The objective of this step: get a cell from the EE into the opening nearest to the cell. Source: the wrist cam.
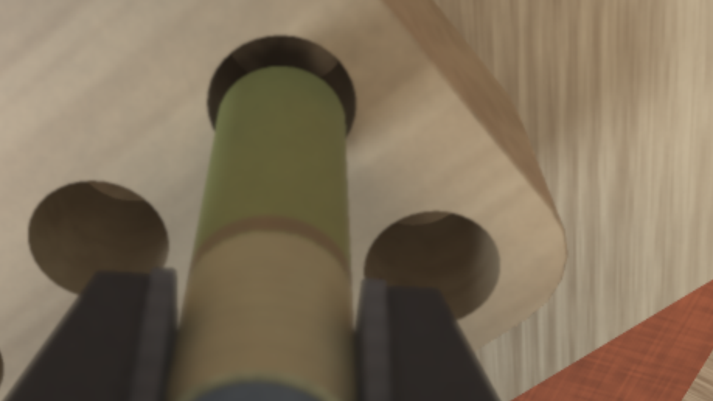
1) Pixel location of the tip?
(281, 122)
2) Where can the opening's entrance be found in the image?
(281, 105)
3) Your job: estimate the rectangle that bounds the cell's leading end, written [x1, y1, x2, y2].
[218, 65, 345, 177]
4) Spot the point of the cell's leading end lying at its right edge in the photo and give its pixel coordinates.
(344, 127)
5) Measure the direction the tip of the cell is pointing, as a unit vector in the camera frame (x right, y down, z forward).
[-0.02, -0.49, 0.87]
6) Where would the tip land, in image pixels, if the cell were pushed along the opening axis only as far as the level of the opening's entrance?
(281, 121)
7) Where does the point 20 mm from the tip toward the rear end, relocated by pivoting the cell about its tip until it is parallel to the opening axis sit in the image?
(275, 214)
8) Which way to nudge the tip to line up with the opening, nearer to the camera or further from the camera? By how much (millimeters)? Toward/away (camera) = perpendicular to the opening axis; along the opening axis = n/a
2 mm nearer
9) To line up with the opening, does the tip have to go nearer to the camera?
Yes
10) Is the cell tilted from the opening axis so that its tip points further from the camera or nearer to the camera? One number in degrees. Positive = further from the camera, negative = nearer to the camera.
-2
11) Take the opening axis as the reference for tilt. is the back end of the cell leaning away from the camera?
yes
